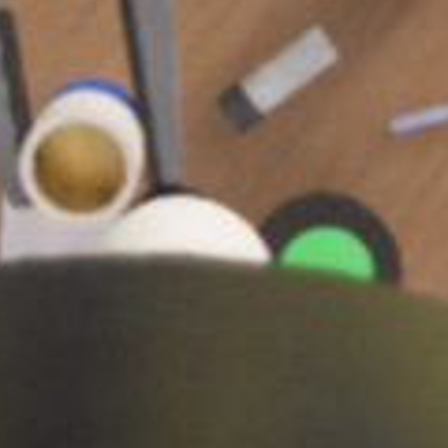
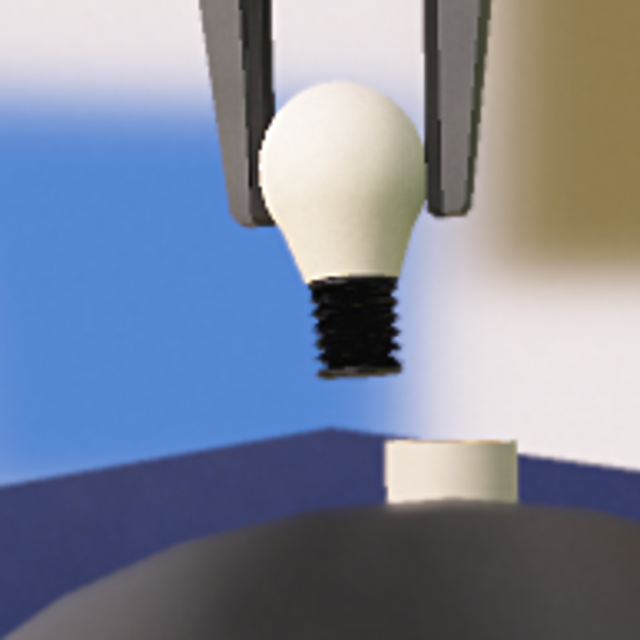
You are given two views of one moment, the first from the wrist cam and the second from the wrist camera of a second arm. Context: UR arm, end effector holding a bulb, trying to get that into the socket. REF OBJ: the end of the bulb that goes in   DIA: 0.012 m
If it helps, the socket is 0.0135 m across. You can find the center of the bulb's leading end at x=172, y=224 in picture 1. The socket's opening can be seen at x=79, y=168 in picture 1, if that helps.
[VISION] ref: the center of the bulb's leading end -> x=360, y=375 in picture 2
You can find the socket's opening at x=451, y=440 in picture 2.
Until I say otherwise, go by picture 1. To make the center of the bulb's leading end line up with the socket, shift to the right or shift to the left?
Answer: Left
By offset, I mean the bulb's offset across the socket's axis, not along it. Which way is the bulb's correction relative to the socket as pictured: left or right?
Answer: Left
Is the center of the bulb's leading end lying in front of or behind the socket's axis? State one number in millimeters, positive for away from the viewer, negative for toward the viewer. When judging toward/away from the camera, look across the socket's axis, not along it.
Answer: 2.5
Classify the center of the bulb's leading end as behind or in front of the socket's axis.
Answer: Behind
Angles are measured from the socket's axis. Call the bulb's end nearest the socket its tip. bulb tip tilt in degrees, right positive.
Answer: -3
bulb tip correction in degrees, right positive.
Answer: 3
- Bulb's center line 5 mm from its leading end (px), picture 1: x=173, y=236
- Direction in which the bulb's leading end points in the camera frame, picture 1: [-0.06, -0.37, 0.93]
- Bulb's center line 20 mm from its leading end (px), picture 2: x=348, y=218
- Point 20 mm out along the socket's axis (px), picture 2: x=449, y=276
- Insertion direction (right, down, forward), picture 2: [0.01, 0.99, 0.13]
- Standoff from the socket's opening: 8.4 mm
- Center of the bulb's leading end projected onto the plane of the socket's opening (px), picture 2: x=361, y=440
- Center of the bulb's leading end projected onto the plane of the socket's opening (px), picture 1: x=173, y=206
